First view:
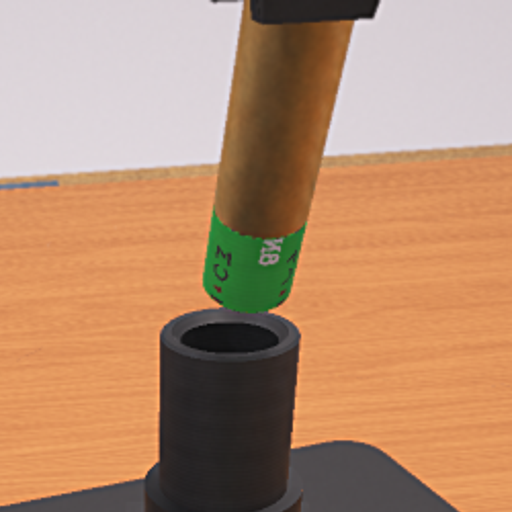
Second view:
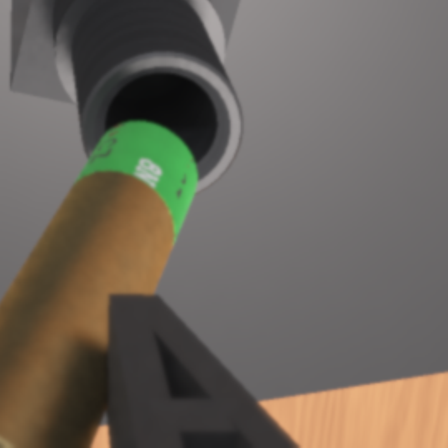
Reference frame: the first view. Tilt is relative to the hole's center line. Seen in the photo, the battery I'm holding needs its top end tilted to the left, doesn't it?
Yes

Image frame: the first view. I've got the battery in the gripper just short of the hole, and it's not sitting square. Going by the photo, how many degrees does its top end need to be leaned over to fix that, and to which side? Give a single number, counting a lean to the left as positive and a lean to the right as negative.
6°

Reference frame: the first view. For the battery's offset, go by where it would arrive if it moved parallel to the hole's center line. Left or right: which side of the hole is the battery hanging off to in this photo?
right

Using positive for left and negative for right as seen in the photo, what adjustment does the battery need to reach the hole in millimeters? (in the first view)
+1.7 mm

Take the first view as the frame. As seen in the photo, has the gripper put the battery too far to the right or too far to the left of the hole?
It has put it too far to the right.

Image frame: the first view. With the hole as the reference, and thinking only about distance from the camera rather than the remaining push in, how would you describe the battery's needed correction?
Further from the camera

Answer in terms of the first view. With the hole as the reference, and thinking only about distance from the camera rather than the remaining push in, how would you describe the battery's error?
Closer to the camera than the target

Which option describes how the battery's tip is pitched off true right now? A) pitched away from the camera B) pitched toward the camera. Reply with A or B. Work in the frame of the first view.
A
